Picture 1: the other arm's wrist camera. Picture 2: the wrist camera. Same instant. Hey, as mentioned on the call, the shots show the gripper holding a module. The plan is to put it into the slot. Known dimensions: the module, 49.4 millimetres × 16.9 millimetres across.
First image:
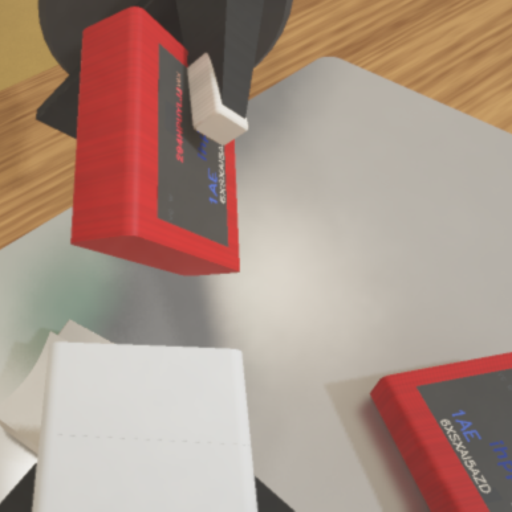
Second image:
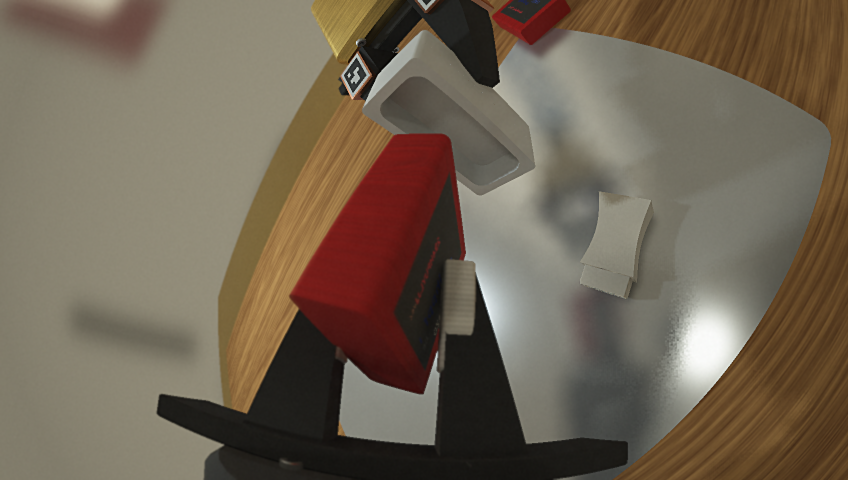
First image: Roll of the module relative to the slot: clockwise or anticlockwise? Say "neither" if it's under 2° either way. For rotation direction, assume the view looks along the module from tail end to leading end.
Clockwise

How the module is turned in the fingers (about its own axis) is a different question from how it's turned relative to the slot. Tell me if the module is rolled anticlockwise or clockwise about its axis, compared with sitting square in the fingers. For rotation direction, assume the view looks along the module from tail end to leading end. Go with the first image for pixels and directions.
Anticlockwise

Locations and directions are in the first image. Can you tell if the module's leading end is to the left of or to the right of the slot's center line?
Right

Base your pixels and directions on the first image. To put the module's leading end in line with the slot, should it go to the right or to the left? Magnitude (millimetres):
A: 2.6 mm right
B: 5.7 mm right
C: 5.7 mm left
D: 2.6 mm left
C

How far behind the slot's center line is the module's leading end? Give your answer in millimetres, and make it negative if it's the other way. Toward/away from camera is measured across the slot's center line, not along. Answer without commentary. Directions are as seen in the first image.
-0.7

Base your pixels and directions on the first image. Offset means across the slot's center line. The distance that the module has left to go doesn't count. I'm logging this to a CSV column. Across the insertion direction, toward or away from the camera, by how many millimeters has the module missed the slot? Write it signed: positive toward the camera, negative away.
0.7

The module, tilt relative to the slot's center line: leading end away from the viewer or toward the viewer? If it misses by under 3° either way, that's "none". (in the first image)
Away

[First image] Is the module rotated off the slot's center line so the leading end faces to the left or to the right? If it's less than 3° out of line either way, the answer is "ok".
ok
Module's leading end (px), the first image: [164, 259]
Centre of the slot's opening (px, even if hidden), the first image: [138, 384]
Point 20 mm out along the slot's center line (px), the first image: [139, 291]
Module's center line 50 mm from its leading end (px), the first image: [164, 70]
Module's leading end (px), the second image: [433, 203]
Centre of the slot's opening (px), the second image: [454, 137]
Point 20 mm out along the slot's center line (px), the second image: [450, 179]
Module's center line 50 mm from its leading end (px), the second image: [371, 355]
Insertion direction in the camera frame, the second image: [0.12, -0.86, 0.50]
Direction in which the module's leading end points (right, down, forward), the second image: [0.29, -0.74, 0.61]
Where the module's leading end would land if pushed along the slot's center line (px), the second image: [441, 144]
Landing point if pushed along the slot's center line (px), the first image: [166, 384]
